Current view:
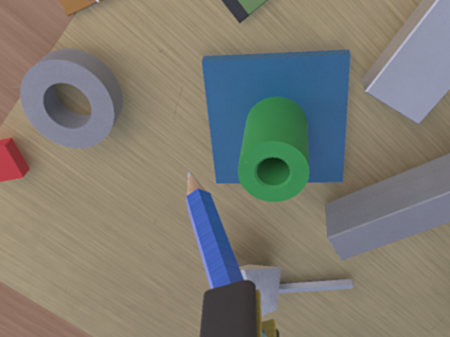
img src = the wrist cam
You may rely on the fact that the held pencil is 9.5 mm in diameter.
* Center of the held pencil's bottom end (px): (189, 172)
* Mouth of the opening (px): (273, 172)
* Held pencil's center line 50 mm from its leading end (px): (213, 245)
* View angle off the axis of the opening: 32 degrees
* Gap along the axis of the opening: 0.2 cm
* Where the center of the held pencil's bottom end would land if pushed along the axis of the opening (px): (190, 170)
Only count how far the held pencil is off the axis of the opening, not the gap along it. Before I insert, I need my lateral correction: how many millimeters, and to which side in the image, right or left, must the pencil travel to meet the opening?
31 mm, right
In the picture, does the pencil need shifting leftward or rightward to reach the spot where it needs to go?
It needs shifting rightward.
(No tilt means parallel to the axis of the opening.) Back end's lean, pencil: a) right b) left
a
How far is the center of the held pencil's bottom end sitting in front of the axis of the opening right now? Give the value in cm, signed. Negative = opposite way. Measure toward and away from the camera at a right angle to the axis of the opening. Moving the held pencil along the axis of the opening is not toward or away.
-0.6
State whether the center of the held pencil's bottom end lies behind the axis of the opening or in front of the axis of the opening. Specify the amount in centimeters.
Behind, 0.6 cm
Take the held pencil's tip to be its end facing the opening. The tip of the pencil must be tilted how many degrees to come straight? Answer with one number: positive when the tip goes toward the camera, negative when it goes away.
+9°
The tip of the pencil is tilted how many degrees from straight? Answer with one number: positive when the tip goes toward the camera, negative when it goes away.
-9°
